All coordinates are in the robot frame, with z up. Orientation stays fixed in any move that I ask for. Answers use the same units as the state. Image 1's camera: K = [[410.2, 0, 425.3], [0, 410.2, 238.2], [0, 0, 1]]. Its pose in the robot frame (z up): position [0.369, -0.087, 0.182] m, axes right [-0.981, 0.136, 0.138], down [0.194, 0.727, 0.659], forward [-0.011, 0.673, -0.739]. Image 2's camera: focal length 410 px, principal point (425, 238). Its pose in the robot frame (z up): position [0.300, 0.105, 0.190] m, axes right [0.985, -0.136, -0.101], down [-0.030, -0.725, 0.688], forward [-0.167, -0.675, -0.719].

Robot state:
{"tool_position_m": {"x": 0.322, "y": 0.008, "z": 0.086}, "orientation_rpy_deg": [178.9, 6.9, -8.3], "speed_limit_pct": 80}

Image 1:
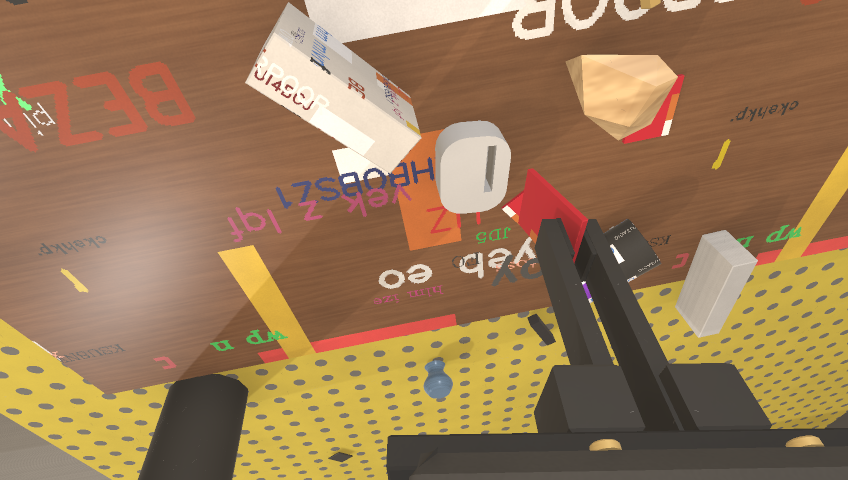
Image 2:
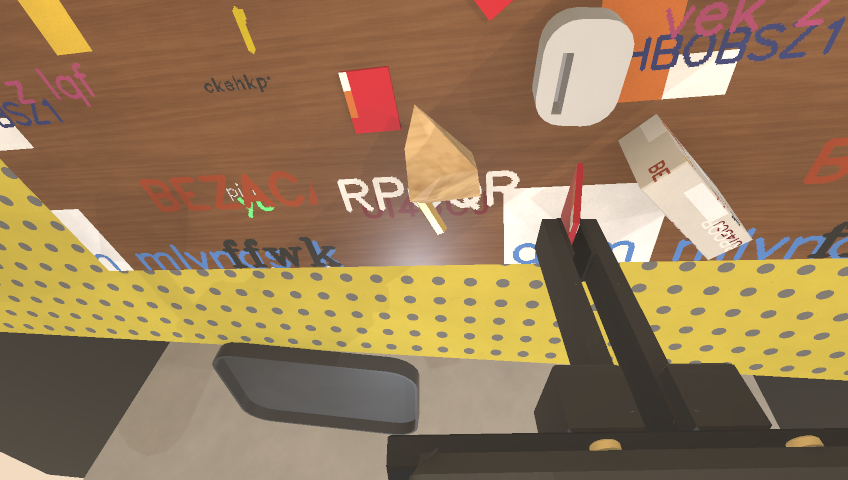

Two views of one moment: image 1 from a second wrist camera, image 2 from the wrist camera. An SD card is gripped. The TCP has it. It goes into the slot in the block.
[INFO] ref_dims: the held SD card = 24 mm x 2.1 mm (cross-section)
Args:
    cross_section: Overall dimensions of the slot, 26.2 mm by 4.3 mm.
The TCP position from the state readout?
{"x": 0.322, "y": 0.008, "z": 0.086}
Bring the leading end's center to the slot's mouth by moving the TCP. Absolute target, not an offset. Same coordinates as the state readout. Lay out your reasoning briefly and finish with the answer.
Now at {"x": 0.322, "y": 0.008, "z": 0.086}
Move by {"x": 0.001, "y": 0.019, "z": -0.048}
x: 0.322 + 0.001 = 0.323
y: 0.008 + 0.019 = 0.027
z: 0.086 - 0.048 = 0.038
Answer: {"x": 0.323, "y": 0.027, "z": 0.038}
